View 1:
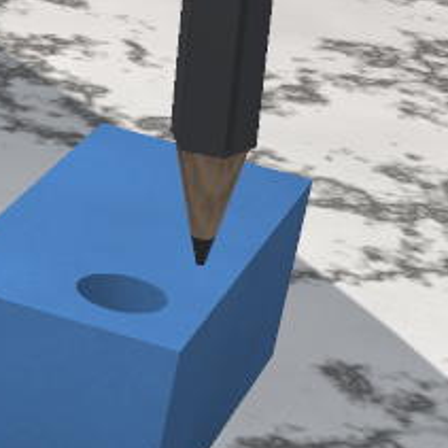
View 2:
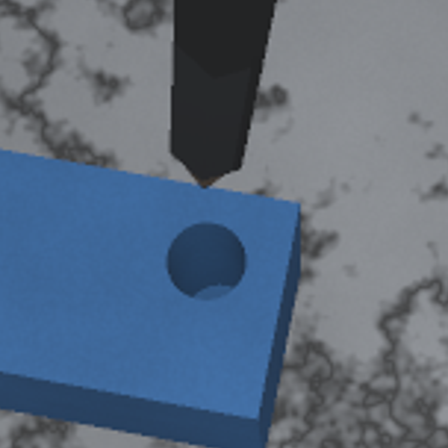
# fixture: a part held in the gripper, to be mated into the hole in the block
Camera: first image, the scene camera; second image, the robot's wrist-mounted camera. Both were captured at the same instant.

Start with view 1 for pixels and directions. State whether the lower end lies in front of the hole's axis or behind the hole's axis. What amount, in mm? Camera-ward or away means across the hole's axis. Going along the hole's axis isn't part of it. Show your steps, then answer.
View 1: lower end at (200, 263), hole at (121, 293)
View 2: lower end at (204, 185), hole at (206, 261)
Let g be the gap along the axis, d the offset away from view 1's camera, and s the offset to the right in view 1
s ≈ 8.7 mm
In view 1 it looks 5.4 mm out along the axis: 0.92 g + 0.4 d - 0.01 s = 5.4
In view 2 it looks 2.1 mm across the axis (right is positive): -0.98 d + 0.2 s = 2.1
Solving: g = 6.1 mm, d = -0.4 mm
=> 0.4 mm in front
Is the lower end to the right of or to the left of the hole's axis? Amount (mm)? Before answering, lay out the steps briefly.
Lower end at (200, 263), hole at (121, 293)
Gap along the axis ≈ 6.1 mm
Pushed straight in, it lands at (190, 308)
Its miss has a component of 70.6 px to the right
Scale that way ≈ 8.14 px/mm
Offset = 70.6 / 8.14 = 8.7 mm
=> 8.7 mm right
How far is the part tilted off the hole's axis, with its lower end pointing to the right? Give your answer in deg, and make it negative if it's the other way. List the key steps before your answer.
Lower end at (200, 263)
30 mm back along its center line: (223, 39)
If it were straight, that would be at (249, 32)
The difference has a component of 24.3 px to the left
At about 8.66 px/mm, that's 24.3 / 8.66 = 2.8 mm
Its back end leans asin(2.8 / 30) = 5° that way, so its lower end points to the right
=> 5
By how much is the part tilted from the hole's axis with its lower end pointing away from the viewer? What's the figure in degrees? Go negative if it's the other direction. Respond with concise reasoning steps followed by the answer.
If it were straight, the part would be seen about 68° from end-on
It's seen about 61° from end-on
Its back end leans 68 - 61 = 7° toward the viewer, so its lower end points away from the viewer
=> 7
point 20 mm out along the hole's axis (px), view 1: (151, 143)
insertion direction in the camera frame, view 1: [-0.13, 0.90, 0.41]
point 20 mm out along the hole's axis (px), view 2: (193, 205)
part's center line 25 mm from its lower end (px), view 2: (212, 116)
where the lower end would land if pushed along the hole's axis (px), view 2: (207, 202)
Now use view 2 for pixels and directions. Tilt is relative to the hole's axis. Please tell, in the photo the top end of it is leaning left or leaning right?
right
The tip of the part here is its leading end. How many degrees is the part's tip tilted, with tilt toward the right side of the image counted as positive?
-6°
